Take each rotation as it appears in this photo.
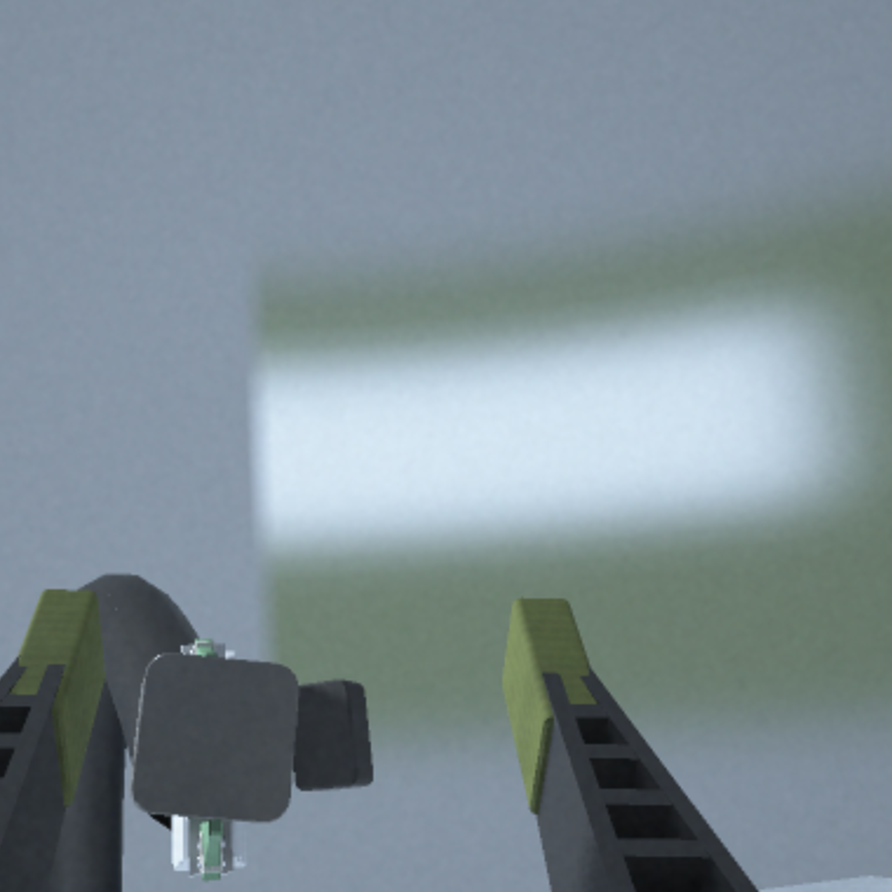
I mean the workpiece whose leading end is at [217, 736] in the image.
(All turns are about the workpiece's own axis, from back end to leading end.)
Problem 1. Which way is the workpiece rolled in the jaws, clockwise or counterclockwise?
Clockwise
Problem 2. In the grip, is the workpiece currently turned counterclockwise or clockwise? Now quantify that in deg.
8° clockwise
